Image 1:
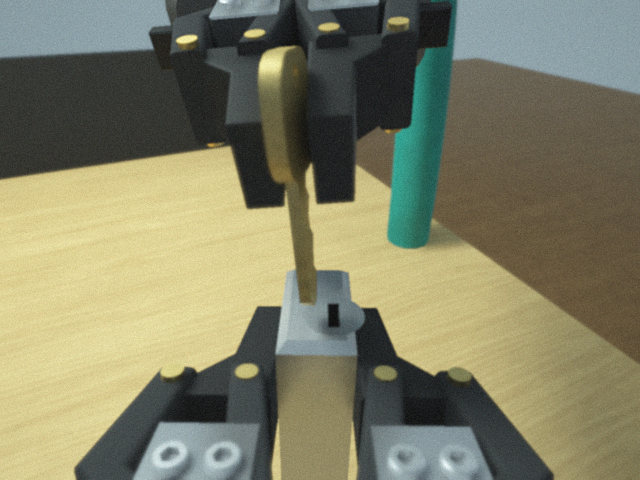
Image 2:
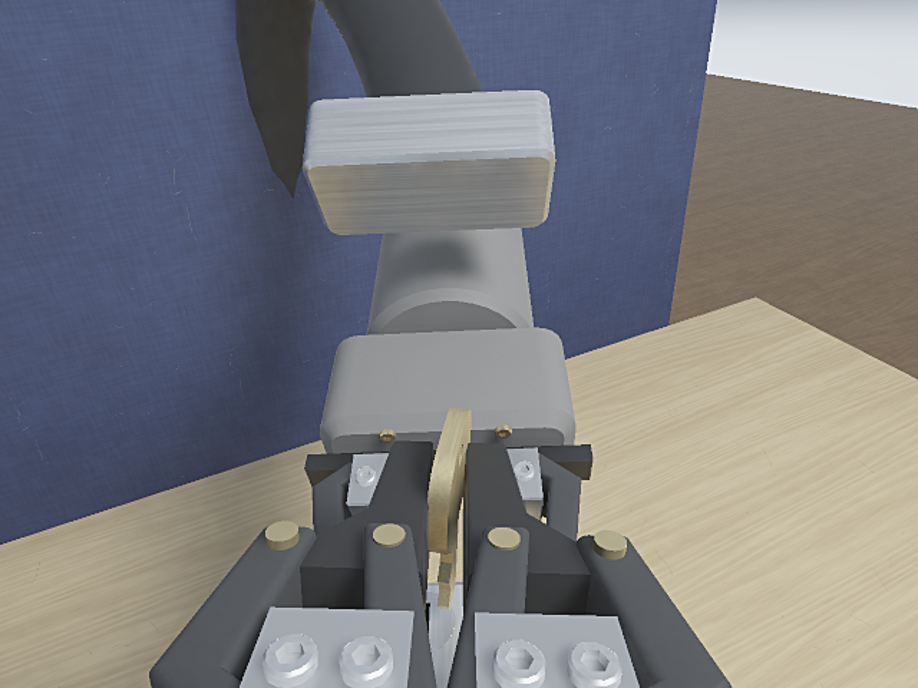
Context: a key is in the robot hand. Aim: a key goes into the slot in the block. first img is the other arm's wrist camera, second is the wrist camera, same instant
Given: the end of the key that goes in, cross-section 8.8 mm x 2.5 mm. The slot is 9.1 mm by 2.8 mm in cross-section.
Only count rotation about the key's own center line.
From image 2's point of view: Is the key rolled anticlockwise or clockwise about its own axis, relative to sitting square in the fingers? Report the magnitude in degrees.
Clockwise, 10°
